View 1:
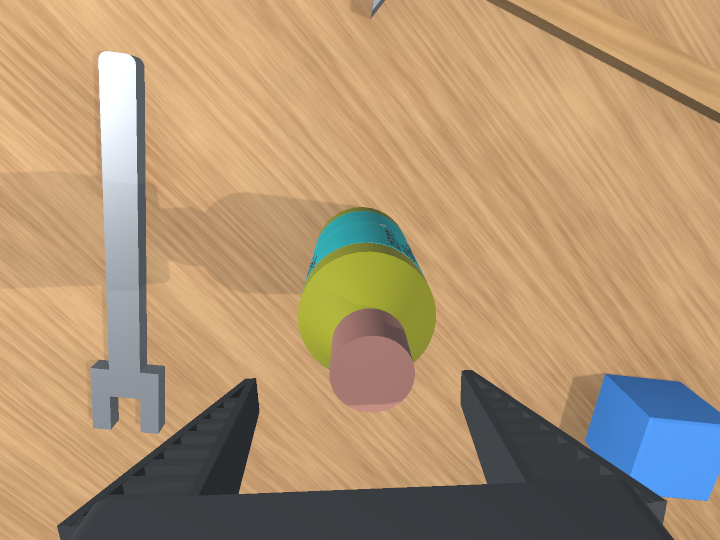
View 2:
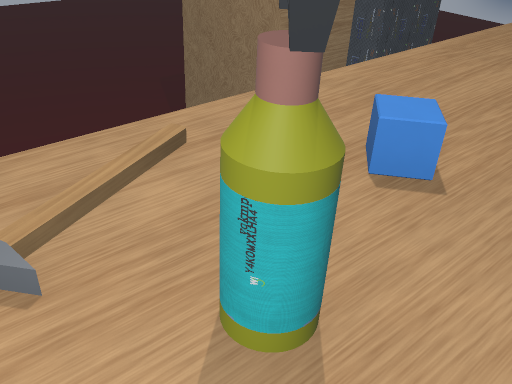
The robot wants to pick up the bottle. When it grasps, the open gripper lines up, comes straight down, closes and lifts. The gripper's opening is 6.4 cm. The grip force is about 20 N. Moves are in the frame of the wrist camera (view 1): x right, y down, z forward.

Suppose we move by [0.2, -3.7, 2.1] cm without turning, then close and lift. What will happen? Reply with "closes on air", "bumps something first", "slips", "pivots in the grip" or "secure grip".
closes on air

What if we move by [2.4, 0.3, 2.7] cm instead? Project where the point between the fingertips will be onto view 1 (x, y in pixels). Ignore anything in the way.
[424, 379]

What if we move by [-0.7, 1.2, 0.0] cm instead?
[336, 430]
